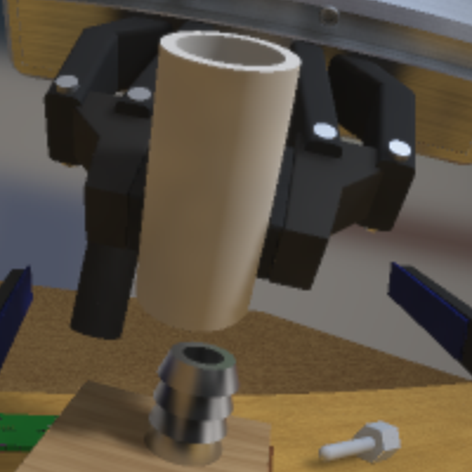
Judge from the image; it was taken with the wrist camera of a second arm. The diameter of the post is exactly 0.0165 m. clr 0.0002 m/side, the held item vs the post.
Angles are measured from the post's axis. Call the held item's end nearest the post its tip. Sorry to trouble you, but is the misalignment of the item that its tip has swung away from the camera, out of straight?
Yes

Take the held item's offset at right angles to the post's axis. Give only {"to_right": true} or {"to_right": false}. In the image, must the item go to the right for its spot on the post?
{"to_right": true}
